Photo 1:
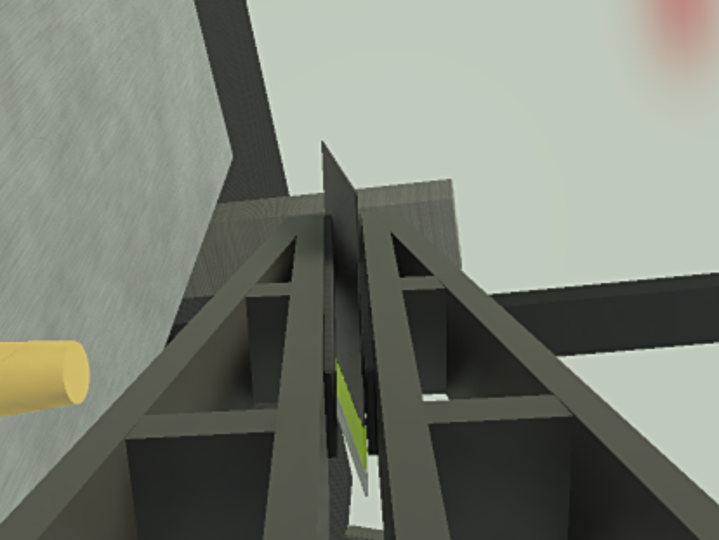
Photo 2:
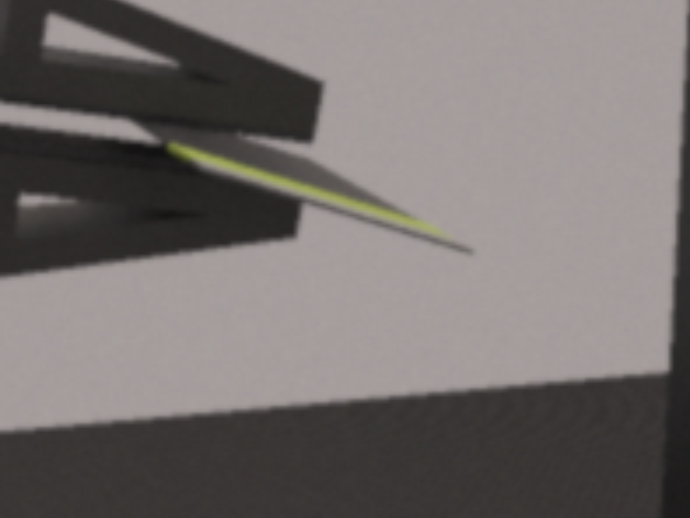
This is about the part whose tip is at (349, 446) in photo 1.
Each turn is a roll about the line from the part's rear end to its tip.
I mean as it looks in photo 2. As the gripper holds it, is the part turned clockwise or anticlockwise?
clockwise
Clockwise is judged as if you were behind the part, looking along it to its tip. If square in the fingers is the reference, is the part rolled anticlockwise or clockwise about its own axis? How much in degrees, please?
anticlockwise, 10°
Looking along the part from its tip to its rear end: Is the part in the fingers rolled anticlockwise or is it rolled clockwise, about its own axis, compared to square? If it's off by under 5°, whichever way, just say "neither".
clockwise
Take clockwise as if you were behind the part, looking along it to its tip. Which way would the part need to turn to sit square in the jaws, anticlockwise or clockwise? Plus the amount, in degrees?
clockwise, 10°
